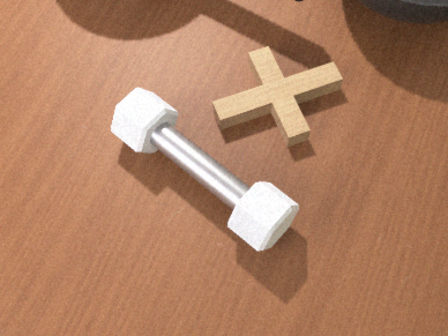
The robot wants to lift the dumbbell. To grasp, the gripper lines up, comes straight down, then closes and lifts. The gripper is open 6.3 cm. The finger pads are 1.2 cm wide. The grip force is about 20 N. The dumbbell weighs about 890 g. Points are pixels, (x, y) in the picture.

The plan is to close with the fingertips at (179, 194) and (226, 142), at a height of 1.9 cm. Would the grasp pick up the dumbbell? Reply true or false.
true
